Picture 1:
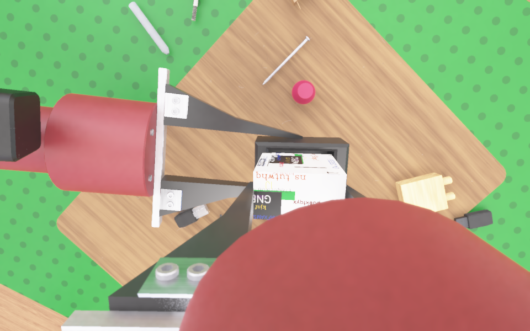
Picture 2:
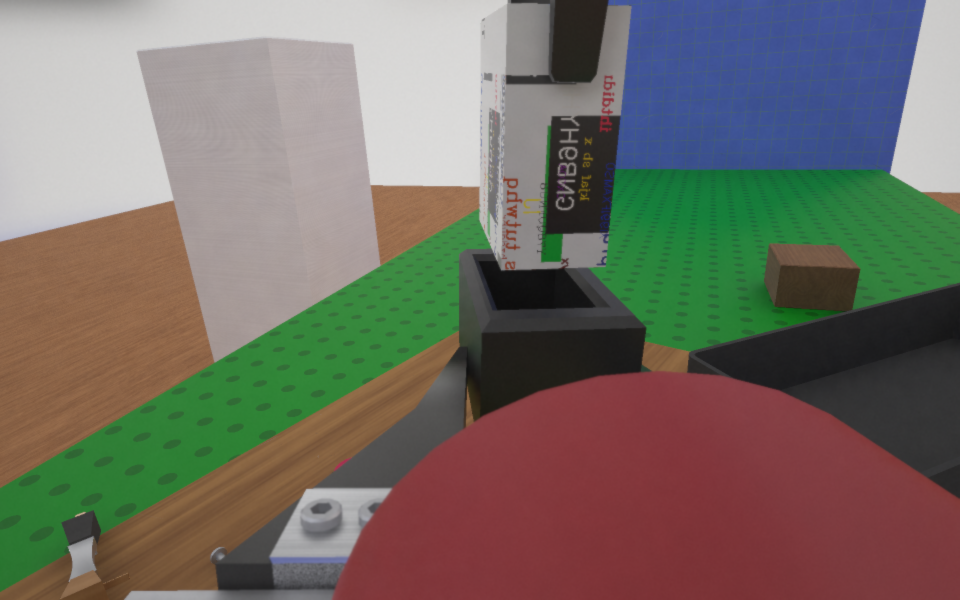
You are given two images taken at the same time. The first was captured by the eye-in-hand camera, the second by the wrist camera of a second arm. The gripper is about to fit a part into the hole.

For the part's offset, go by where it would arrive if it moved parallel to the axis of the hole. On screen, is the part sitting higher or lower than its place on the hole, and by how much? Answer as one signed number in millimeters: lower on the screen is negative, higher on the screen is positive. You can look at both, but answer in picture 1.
+0.9 mm
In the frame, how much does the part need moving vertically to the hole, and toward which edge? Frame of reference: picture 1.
0.9 mm, toward the bottom edge
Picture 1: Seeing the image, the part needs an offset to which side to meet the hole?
The right
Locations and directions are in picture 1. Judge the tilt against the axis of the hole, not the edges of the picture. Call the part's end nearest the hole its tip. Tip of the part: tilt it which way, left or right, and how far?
2° to the left
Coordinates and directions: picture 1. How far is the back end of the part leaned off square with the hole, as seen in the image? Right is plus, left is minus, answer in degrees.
-2°
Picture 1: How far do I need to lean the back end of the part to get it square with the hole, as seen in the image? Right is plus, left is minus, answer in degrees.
2°
